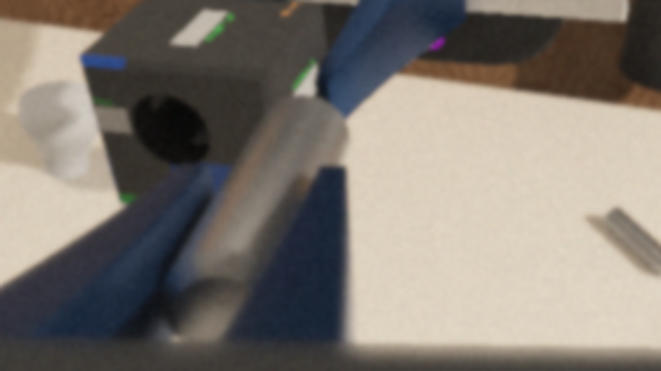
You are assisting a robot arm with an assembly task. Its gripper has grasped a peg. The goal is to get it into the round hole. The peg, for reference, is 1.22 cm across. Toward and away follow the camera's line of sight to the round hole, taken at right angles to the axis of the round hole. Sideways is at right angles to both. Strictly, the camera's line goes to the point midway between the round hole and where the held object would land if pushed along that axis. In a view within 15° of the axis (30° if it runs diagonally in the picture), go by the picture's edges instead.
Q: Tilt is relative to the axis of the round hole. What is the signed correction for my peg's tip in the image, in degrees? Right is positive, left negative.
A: 2°
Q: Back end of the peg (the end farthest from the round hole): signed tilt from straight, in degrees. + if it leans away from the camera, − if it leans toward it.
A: -15°
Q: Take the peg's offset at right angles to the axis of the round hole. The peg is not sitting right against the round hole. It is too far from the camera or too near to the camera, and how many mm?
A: Too near to the camera, by 20.3 mm.
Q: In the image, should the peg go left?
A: Yes
